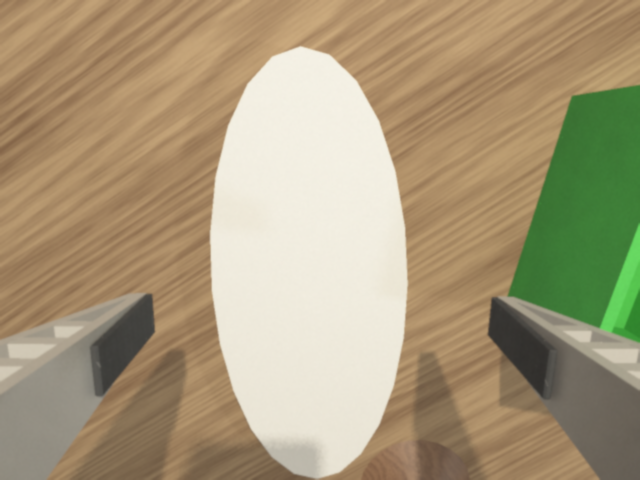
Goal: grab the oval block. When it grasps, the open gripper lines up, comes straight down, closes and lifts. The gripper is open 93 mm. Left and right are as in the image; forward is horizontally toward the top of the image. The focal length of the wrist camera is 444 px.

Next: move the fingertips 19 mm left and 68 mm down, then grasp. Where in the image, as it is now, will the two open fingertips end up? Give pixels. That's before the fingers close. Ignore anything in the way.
(164, 251) and (383, 253)

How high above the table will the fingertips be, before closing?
2 mm

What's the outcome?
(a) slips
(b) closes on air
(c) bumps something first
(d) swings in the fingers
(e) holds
c

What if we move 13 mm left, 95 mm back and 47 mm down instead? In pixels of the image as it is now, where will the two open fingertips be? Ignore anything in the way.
(180, 478) and (397, 479)

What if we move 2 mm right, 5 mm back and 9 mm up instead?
(150, 342) and (508, 345)

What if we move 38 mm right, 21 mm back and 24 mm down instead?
(295, 342) and (566, 344)

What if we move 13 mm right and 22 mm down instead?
(217, 286) and (501, 289)

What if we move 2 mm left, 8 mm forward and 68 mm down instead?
(205, 233) and (424, 236)

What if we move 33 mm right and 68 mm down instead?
(287, 251) and (505, 253)

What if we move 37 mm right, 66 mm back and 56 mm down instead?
(299, 405) and (511, 406)
